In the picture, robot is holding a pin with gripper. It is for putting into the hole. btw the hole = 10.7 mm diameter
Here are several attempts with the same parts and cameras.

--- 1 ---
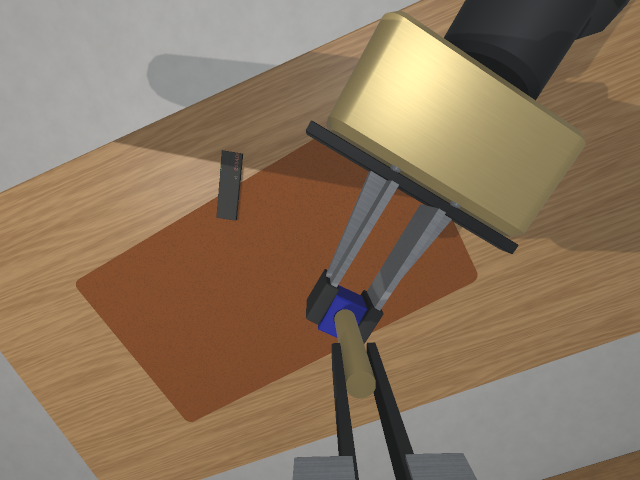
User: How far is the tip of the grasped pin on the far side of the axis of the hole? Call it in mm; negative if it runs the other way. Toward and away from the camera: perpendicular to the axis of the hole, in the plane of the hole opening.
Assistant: -3
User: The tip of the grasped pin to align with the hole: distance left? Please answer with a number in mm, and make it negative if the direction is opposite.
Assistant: 0

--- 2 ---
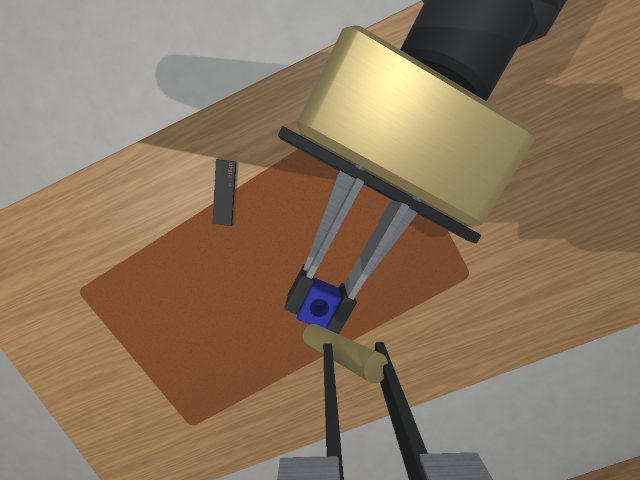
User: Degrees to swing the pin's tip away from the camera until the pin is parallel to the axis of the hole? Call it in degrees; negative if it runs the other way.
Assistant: -13
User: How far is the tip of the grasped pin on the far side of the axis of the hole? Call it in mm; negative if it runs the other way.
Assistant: 5
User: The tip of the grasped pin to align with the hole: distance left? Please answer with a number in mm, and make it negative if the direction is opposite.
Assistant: -3

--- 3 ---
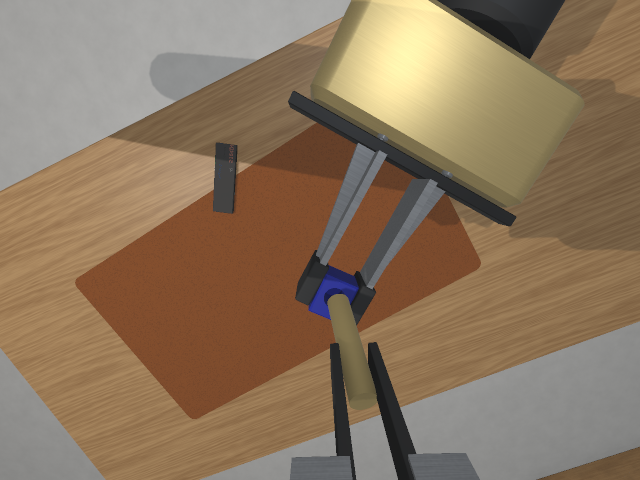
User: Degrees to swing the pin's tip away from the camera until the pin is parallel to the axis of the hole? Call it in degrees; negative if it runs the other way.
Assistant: 21
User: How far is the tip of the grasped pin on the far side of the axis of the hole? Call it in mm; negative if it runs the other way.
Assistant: 0
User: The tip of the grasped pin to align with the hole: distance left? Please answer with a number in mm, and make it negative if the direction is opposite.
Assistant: 1

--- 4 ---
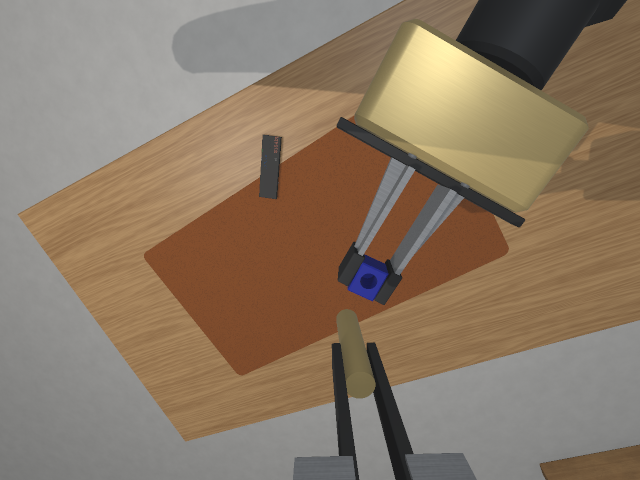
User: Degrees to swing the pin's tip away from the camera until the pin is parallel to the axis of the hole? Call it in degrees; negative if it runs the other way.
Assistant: -4
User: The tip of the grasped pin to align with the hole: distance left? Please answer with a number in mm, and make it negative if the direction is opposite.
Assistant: -13

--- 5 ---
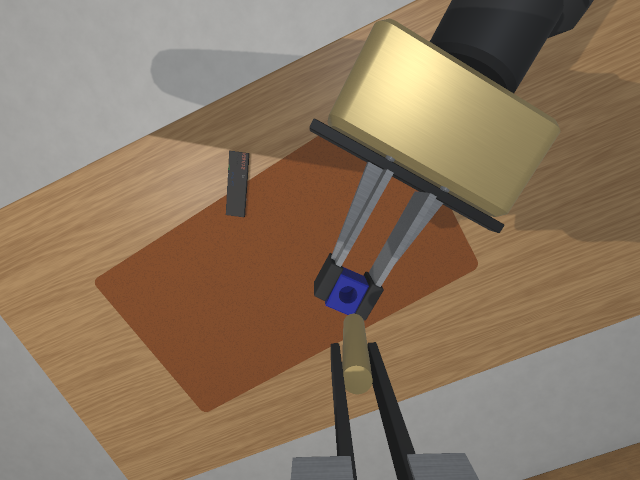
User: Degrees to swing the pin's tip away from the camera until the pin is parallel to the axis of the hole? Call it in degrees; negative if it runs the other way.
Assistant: -6
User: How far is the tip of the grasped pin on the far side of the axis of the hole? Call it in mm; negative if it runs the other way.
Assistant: 5

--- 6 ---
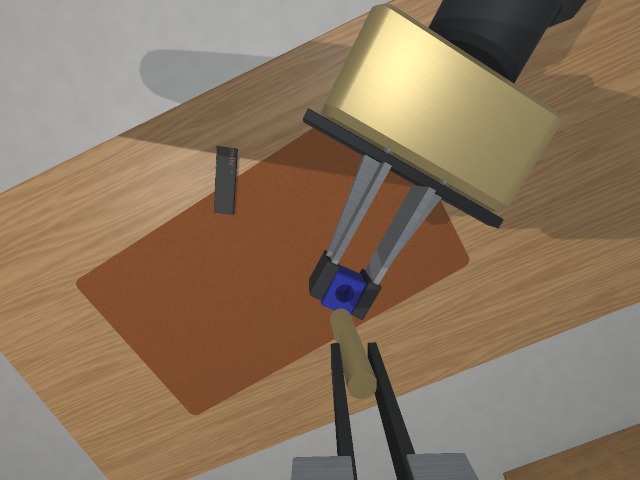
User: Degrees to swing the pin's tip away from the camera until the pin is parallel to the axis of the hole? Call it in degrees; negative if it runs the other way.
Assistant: 1
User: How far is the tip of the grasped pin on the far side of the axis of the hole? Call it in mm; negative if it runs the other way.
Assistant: 4
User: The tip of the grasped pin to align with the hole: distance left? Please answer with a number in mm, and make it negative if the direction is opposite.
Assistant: -6

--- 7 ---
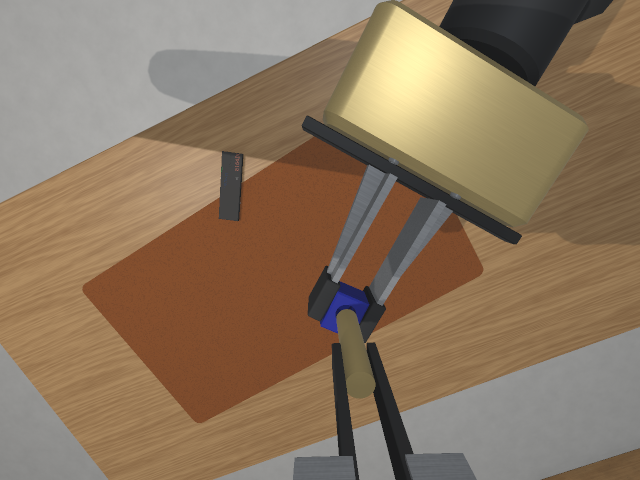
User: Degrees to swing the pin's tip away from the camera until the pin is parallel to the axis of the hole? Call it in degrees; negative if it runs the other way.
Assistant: 0
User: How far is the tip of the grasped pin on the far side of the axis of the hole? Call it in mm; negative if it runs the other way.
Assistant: 0
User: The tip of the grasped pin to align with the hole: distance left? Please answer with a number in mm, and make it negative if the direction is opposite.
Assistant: 0

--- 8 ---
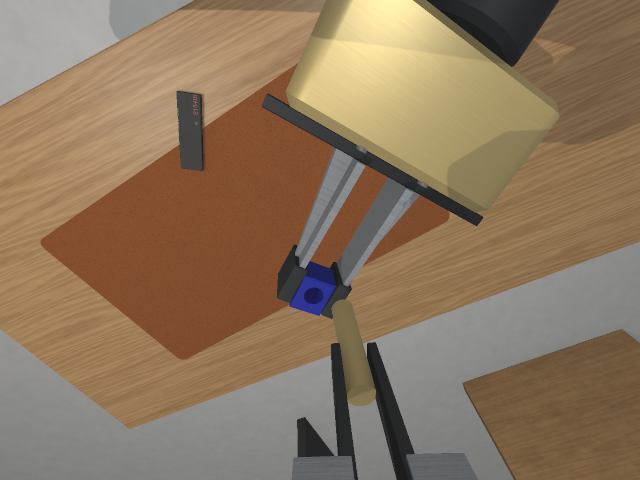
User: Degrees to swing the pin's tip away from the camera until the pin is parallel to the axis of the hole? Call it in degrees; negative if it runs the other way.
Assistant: -2
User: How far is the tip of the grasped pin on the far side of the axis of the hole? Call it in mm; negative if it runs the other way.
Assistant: -1
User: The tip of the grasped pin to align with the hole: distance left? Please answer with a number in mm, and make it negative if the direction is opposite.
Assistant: 13
